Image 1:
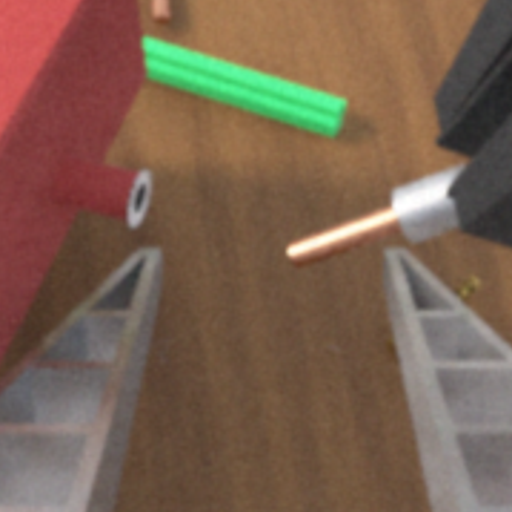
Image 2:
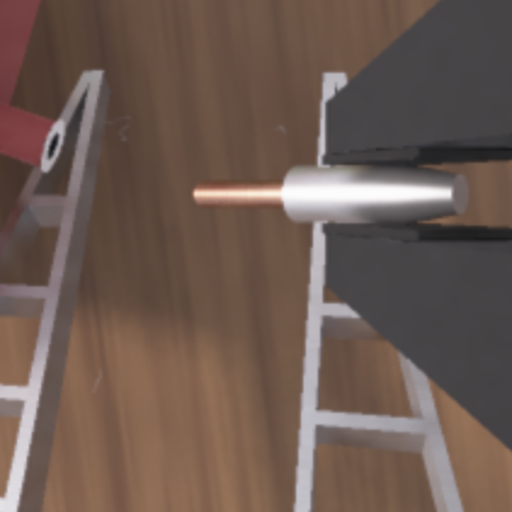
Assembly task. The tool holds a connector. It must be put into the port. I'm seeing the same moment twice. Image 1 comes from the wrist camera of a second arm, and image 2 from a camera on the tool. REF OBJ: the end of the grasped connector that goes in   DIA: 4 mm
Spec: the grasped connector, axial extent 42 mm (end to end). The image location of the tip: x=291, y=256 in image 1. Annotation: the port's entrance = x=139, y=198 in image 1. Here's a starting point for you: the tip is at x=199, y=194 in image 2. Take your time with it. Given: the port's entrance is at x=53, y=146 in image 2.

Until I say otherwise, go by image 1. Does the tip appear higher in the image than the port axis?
No
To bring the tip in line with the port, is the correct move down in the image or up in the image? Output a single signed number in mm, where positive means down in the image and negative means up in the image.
-2.9
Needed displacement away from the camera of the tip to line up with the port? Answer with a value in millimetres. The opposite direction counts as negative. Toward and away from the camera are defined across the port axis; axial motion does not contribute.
-3.8
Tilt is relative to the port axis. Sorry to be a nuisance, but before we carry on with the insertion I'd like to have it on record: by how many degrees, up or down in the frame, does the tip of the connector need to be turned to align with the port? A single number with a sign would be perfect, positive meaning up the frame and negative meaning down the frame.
+32°
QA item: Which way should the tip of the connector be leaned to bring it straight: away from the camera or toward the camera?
The tip should be leaned 14° toward the camera.
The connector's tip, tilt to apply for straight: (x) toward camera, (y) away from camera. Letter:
x
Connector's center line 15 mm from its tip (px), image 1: x=384, y=223
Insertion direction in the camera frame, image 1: [-0.96, -0.24, 0.16]
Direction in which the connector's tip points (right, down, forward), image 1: [-0.88, 0.32, 0.35]
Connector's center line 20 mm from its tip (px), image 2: x=309, y=194
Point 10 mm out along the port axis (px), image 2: x=112, y=166
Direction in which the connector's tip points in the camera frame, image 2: [-0.76, 0.00, 0.65]
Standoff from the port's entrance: 23.6 mm
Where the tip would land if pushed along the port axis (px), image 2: x=61, y=146
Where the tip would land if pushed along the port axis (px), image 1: x=142, y=218
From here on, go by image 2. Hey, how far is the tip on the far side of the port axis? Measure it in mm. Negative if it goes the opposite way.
4.7
